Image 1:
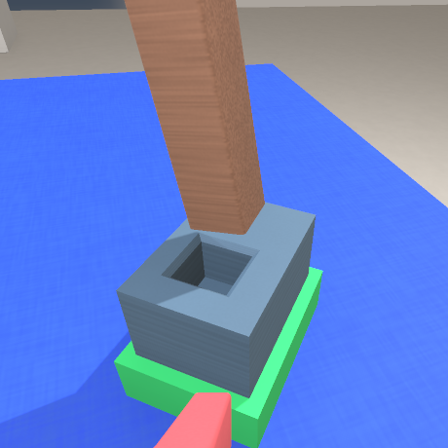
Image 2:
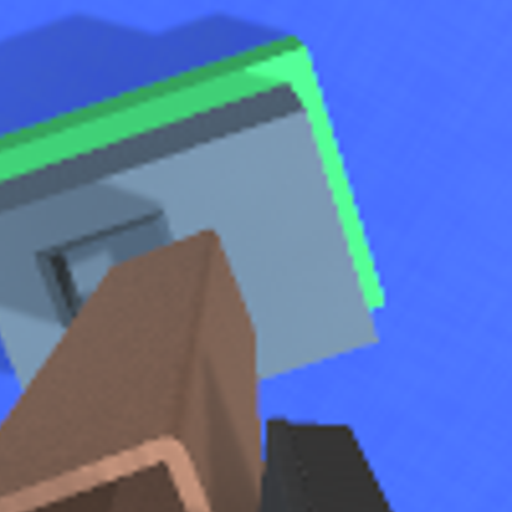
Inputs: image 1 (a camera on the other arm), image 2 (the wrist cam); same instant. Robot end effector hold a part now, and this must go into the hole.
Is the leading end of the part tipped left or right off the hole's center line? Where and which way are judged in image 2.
Right

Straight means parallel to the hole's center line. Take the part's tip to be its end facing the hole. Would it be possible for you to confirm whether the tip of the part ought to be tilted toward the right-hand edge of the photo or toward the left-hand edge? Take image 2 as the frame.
It ought to be tilted toward the left-hand edge.

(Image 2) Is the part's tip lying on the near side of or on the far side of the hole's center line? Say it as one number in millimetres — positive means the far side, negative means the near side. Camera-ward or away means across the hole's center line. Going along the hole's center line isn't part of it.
-2.6

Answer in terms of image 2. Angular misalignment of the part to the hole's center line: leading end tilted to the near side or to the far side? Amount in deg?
7.9° to the far side

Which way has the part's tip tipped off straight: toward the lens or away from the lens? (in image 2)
Away from the lens, by 7.9°.

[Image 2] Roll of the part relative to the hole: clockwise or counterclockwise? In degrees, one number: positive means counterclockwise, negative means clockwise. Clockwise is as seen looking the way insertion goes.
2.8

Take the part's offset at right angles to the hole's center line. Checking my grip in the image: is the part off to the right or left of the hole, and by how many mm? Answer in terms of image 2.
Right, 10.6 mm

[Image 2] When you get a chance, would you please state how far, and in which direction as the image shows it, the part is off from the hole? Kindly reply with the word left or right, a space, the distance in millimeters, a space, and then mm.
right 10.6 mm
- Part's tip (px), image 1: (228, 215)
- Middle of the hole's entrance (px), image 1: (212, 262)
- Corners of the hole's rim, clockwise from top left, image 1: (200, 237), (252, 252), (225, 291), (169, 273)
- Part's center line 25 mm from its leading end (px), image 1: (213, 145)
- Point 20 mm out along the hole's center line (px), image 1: (208, 213)
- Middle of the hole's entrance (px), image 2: (121, 293)
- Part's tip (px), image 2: (181, 301)
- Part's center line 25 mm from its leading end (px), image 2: (174, 328)
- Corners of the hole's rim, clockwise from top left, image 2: (47, 260), (156, 223), (193, 326), (87, 362)
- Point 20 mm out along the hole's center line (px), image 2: (118, 328)
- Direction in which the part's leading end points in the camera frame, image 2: [0.03, -0.18, 0.98]
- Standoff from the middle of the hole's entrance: 12.9 mm
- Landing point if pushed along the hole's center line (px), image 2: (180, 280)
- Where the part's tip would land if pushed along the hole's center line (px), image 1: (229, 244)
